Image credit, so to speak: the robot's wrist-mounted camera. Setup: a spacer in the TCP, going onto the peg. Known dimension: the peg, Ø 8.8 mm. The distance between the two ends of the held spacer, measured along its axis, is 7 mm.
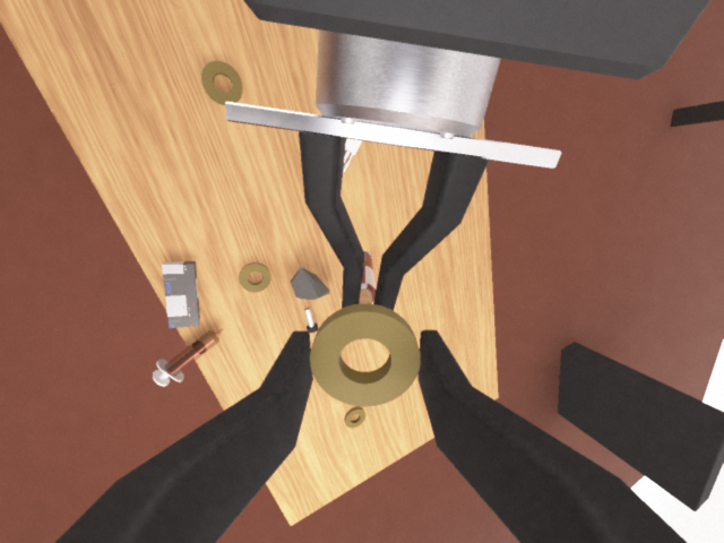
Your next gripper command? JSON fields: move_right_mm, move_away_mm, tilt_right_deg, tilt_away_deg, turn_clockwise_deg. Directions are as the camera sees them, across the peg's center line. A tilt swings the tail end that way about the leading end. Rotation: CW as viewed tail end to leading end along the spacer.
{"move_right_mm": 0.0, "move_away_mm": 0.0, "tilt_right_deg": 0, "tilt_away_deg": 0, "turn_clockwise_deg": 0}
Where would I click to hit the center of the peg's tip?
(364, 333)
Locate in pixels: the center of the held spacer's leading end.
(365, 350)
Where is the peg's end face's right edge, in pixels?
(371, 333)
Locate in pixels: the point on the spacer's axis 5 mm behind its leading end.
(365, 358)
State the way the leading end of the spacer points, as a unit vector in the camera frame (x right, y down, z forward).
[0.00, -0.30, 0.95]
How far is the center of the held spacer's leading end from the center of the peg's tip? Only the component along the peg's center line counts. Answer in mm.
13.4 mm
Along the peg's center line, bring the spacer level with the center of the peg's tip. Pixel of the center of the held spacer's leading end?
(364, 333)
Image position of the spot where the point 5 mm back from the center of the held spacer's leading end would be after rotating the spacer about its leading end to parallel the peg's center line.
(365, 358)
